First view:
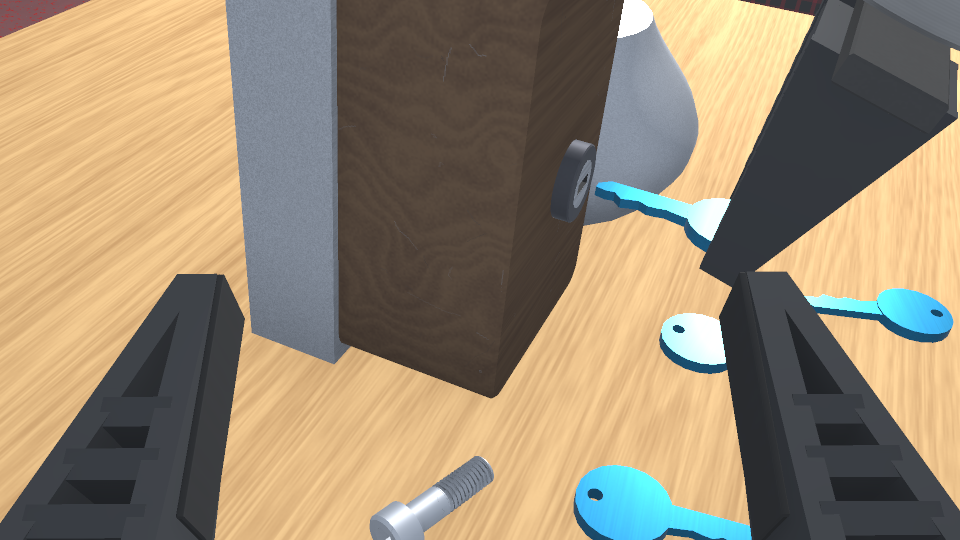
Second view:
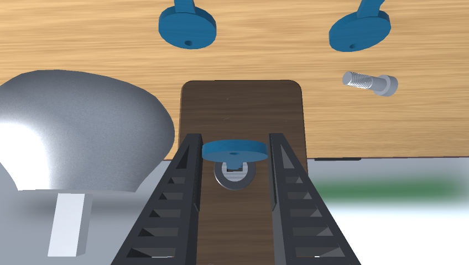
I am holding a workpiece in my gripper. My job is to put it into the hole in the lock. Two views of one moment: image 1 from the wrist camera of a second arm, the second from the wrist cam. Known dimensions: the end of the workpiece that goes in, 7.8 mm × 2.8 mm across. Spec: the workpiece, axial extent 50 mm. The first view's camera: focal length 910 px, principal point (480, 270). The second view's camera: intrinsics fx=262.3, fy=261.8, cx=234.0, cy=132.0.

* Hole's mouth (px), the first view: (582, 184)
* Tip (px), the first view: (596, 188)
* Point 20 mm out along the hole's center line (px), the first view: (652, 204)
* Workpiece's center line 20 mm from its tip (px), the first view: (667, 209)
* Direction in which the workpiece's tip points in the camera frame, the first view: [-0.91, -0.31, 0.28]
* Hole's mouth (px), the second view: (234, 168)
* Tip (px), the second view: (234, 166)
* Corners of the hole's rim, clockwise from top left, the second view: (226, 165), (242, 164), (242, 171), (226, 171)
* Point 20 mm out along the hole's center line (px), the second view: (234, 162)
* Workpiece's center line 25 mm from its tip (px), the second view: (234, 158)
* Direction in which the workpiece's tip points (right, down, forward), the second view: [0.00, 0.27, 0.96]
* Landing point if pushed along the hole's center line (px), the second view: (234, 167)
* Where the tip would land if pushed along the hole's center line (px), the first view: (582, 184)
